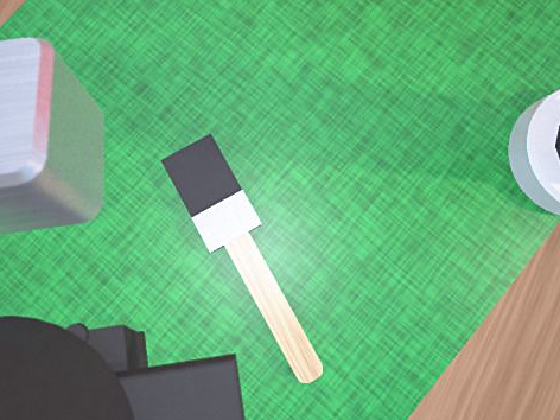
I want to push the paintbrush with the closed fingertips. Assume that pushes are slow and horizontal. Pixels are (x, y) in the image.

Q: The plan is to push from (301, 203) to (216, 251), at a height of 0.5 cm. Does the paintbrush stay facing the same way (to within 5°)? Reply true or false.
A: false
